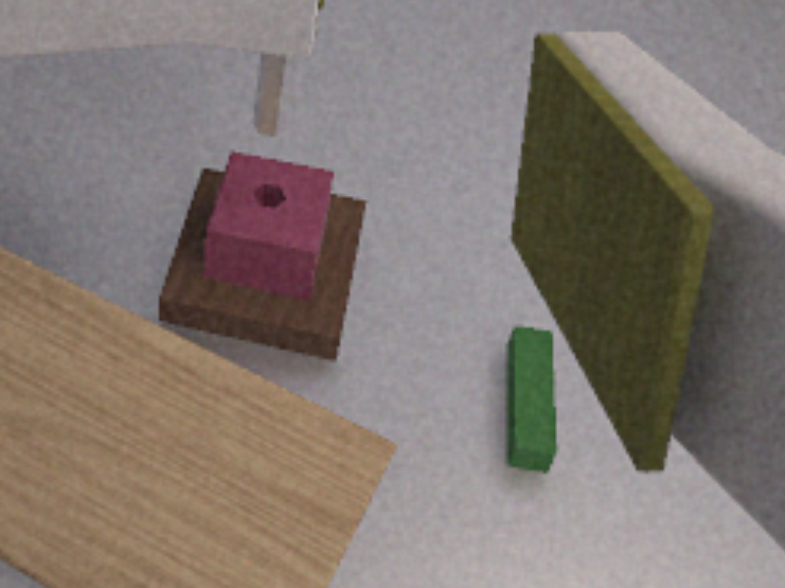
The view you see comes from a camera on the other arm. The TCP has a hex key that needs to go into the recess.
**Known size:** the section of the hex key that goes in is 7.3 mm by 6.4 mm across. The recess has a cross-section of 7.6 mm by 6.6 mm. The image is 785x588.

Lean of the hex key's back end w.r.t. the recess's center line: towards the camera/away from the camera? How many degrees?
4° away
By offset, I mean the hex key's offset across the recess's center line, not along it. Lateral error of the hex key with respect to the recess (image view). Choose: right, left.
Left
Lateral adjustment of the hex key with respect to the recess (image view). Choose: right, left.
Right
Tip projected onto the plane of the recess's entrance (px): [263, 189]
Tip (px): [269, 127]
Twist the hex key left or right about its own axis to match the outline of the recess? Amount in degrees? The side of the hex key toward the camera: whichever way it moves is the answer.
Unclear from this view: somewhere between 24° left and 7° right. I'd look again from closer, or from another side.
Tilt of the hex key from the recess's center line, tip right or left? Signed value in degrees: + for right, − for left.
-2
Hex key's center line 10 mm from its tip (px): [273, 91]
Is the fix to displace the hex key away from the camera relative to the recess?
No
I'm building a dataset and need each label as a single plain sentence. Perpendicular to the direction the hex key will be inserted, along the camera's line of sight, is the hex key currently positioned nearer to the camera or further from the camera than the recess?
It is positioned further from the camera.
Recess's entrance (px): [269, 195]
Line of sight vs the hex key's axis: 49°
